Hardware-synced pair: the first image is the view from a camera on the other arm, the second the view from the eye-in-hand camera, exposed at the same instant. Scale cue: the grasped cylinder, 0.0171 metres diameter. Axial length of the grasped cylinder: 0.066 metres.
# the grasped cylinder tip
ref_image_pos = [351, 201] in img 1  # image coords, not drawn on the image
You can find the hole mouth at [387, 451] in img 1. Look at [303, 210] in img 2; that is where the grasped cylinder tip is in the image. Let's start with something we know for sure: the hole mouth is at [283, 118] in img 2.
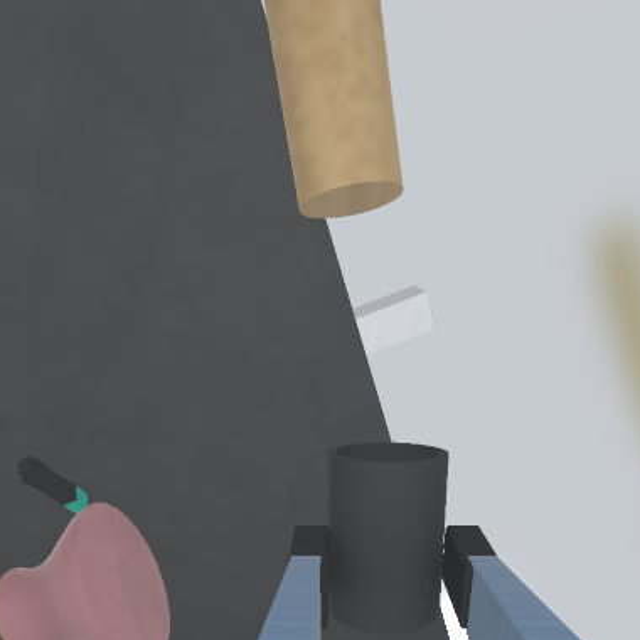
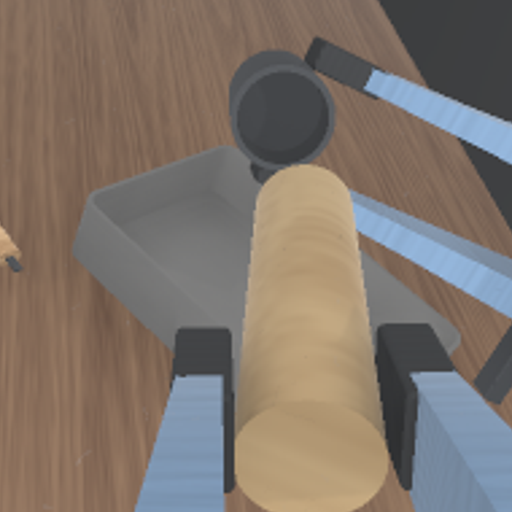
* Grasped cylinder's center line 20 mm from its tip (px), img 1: [330, 58]
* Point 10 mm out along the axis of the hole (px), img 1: [389, 398]
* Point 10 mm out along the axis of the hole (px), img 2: [286, 127]
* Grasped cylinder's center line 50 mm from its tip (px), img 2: [307, 374]
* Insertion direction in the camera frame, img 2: [0.00, -0.37, 0.93]
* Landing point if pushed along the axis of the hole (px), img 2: [285, 158]
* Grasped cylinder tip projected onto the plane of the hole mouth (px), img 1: [349, 455]
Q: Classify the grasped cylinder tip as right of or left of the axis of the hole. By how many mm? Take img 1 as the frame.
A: Left, 7 mm
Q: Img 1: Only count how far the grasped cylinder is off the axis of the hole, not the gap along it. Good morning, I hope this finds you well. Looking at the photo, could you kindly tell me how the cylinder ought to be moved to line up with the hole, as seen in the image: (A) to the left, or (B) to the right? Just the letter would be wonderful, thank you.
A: B
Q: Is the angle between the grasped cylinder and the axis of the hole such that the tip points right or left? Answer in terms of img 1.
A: Right
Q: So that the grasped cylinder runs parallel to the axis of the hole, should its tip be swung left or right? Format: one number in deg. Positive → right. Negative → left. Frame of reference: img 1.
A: -9.7
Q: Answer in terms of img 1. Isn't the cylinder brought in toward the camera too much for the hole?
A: Yes
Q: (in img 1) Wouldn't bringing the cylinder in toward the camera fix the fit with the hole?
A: No
